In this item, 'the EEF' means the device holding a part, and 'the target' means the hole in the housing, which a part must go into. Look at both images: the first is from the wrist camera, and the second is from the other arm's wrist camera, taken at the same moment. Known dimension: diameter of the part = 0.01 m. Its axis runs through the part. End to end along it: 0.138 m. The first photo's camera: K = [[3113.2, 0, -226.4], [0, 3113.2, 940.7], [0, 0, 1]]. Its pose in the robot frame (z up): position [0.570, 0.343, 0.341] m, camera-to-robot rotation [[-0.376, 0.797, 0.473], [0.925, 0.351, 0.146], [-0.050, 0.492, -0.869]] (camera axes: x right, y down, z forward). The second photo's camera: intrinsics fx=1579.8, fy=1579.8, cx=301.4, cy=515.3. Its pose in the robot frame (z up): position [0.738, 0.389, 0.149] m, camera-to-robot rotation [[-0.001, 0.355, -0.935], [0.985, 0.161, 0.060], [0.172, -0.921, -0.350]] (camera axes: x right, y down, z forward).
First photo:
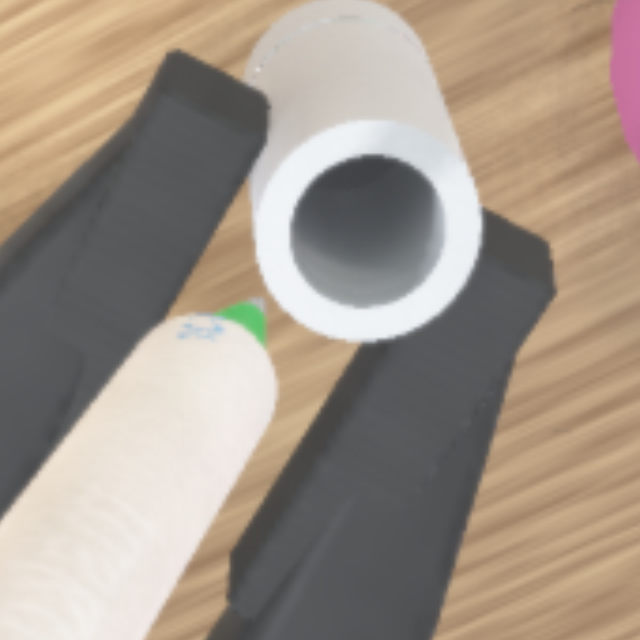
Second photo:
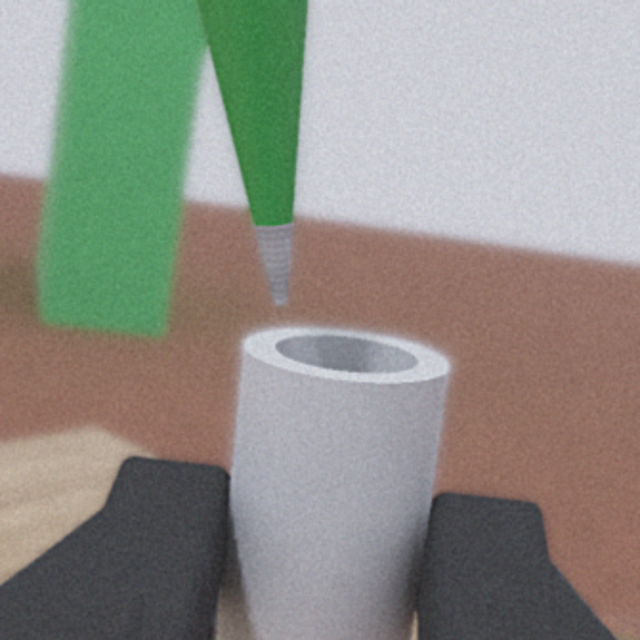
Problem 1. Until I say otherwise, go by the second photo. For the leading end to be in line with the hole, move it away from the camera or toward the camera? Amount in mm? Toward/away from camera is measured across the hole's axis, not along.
away, 6.9 mm
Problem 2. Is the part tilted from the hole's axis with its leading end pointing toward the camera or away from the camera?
away
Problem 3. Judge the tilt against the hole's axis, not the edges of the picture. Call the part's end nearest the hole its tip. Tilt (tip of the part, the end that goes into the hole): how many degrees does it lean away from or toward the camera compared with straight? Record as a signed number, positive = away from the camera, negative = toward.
2.8°
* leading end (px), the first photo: (258, 303)
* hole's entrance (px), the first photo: (367, 232)
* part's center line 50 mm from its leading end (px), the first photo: (121, 506)
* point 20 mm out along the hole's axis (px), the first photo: (385, 308)
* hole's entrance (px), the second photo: (346, 353)
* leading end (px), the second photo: (280, 303)
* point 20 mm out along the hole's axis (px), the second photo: (377, 87)
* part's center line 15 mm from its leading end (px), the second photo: (261, 90)
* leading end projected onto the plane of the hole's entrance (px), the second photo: (274, 368)
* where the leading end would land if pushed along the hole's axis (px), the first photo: (256, 285)
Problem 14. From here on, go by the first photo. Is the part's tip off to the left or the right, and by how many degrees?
The right, 10.0°
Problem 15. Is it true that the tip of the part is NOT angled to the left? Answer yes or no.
yes
